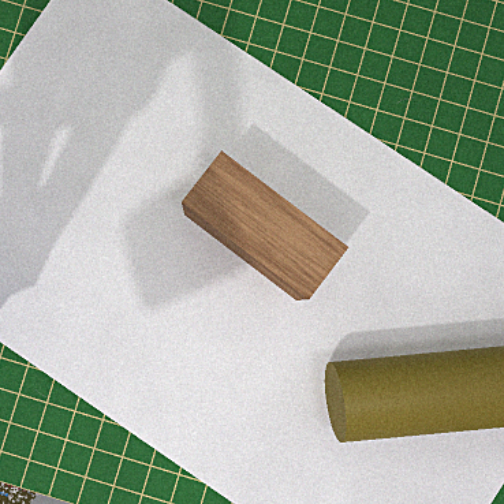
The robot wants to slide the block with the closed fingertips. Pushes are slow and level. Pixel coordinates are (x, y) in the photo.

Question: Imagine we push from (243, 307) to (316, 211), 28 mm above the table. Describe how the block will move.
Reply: It slides, and turns counterclockwise by about 55° (seen from above).

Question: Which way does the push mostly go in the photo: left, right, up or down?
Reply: up
